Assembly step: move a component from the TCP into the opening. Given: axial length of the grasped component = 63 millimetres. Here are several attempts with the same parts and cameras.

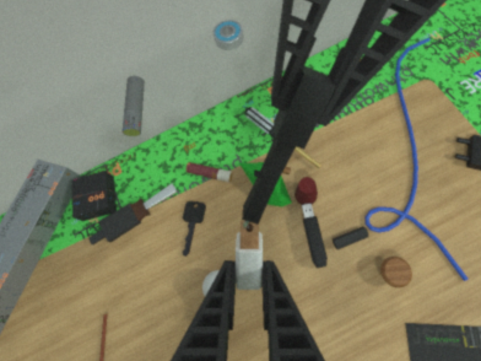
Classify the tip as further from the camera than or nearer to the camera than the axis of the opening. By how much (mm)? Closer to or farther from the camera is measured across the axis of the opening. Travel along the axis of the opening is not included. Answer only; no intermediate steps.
0.8 mm further

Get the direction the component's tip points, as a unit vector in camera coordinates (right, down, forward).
[-0.36, 0.84, 0.41]

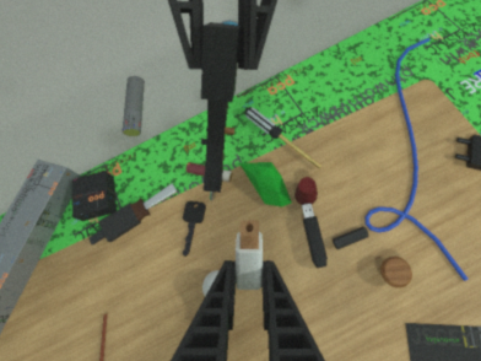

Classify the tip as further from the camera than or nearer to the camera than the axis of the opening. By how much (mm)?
5.3 mm further

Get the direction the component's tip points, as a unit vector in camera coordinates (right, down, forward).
[-0.11, 0.90, 0.41]

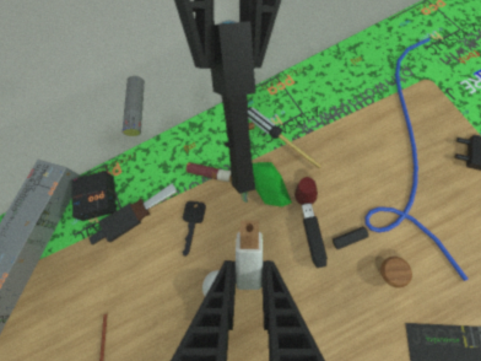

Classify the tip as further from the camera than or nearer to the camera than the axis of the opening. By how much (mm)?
2.3 mm further

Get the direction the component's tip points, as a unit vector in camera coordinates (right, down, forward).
[0.08, 0.94, 0.34]

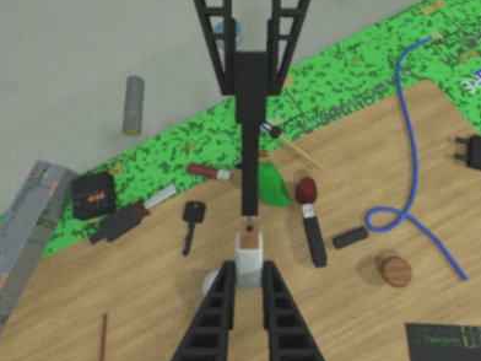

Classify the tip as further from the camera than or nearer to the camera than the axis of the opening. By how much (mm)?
0.0 mm

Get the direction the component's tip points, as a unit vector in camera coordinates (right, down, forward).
[-0.01, 0.94, 0.33]

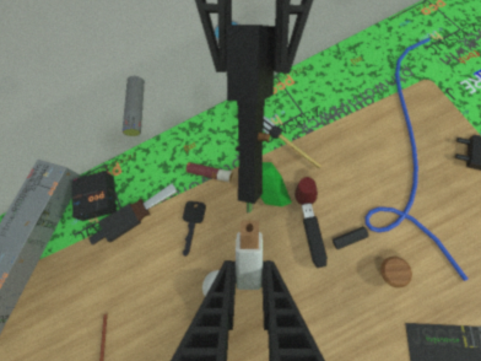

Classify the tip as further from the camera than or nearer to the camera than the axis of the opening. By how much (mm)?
4.2 mm nearer

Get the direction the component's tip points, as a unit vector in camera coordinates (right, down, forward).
[-0.01, 0.94, 0.33]

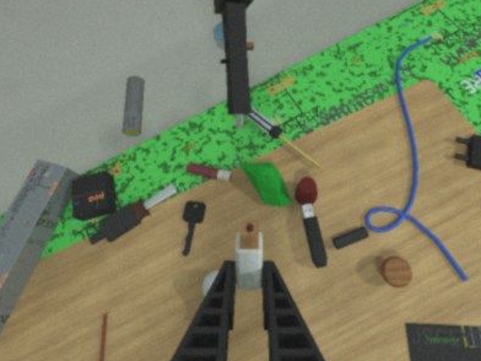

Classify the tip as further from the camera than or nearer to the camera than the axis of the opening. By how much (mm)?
0.8 mm further

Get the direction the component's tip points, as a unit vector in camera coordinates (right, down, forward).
[0.05, 0.99, 0.10]

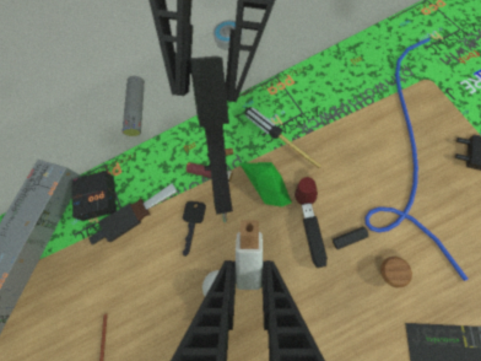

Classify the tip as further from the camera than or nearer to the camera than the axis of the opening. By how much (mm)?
6.0 mm further

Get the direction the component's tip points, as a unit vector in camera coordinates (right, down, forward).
[0.08, 0.94, 0.33]

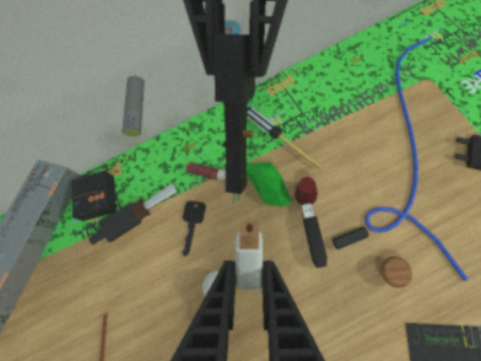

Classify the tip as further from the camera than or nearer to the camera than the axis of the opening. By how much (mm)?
7.8 mm further

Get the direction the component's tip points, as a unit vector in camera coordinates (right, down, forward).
[-0.01, 0.94, 0.33]
